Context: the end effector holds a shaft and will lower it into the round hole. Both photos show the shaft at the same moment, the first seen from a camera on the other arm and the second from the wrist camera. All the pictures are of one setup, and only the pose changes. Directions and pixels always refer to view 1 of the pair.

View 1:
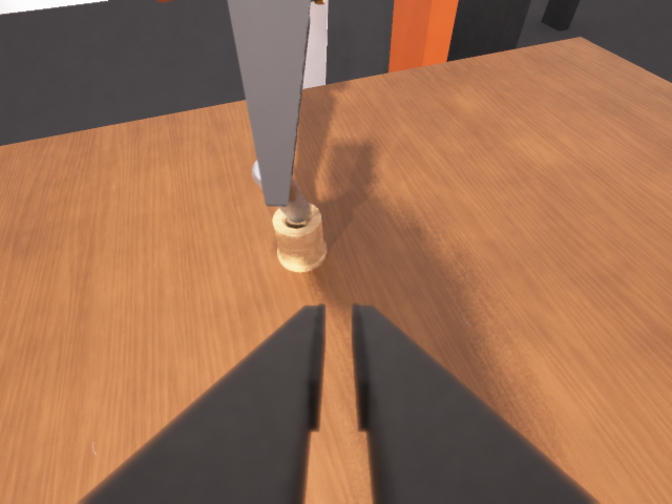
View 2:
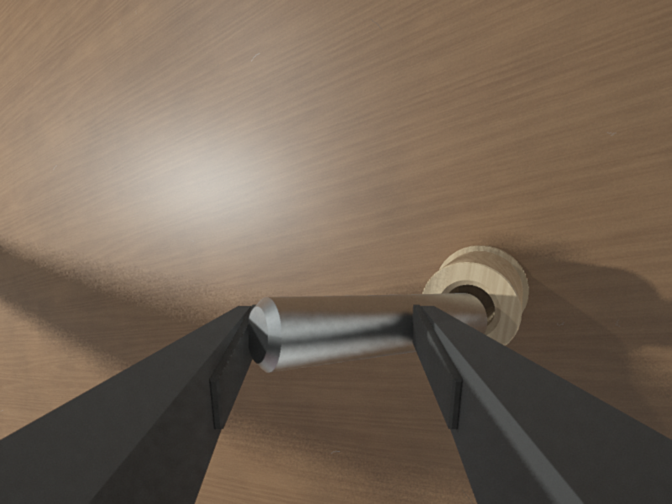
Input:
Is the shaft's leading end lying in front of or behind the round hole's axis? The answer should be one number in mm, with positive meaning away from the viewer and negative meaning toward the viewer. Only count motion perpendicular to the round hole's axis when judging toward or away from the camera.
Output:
0.8
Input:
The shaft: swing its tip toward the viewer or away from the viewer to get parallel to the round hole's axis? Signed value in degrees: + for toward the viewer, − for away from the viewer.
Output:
28.9
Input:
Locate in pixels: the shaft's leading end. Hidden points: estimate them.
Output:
[298, 211]
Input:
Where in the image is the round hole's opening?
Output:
[296, 217]
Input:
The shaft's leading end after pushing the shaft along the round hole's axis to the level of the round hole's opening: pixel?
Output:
[299, 216]
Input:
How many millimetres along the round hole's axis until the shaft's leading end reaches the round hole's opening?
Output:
4.0 mm

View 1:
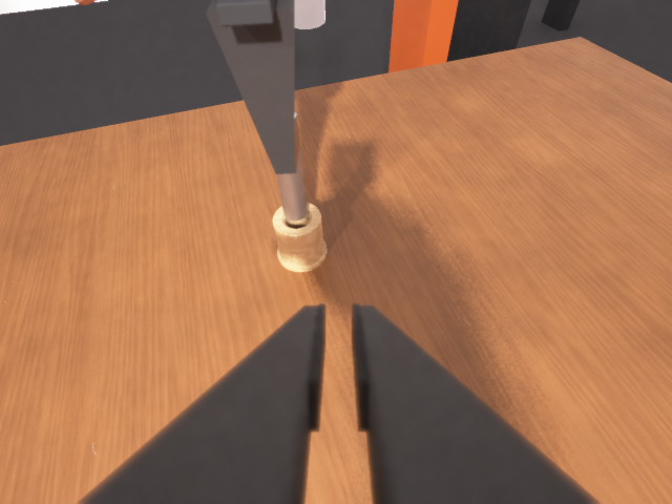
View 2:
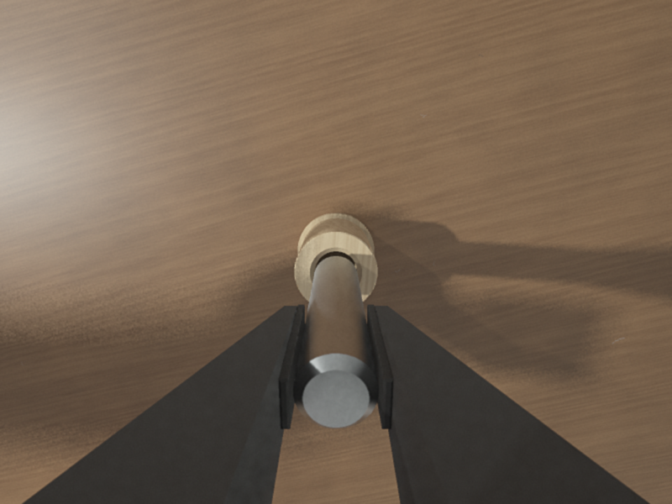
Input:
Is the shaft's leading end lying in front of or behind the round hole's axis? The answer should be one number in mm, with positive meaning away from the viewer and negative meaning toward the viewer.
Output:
0.0
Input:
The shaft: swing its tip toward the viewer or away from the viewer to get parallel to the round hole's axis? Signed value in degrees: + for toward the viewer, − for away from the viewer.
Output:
0.0
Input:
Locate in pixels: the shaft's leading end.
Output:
[296, 214]
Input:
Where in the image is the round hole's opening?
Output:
[296, 217]
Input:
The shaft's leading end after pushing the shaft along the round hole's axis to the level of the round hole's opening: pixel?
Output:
[296, 217]
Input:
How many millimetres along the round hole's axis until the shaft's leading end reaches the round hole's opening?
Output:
3.0 mm

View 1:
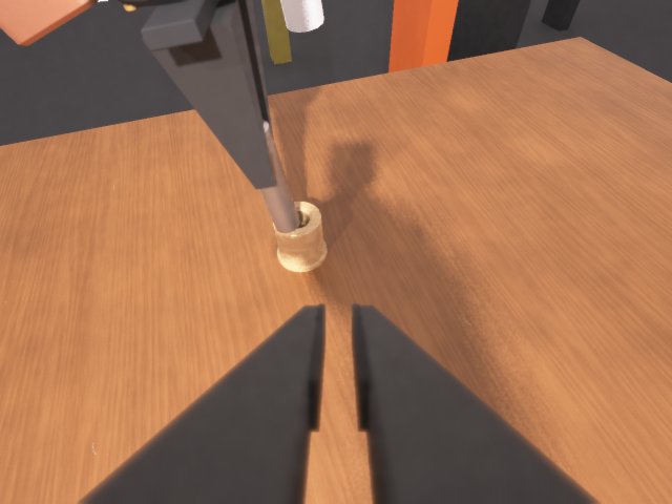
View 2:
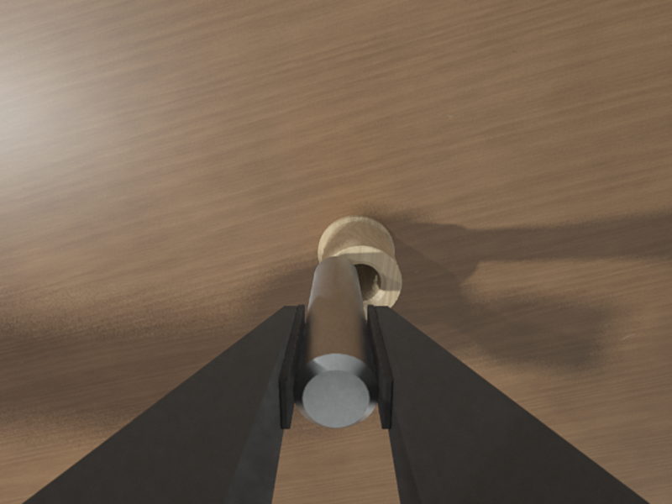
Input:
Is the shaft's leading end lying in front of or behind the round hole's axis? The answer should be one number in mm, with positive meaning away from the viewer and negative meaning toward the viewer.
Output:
-8.6
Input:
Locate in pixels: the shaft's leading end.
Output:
[288, 226]
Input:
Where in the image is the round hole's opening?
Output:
[296, 217]
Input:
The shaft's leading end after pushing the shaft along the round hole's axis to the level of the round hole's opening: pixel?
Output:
[288, 228]
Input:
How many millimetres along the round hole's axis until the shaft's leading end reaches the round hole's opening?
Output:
2.4 mm
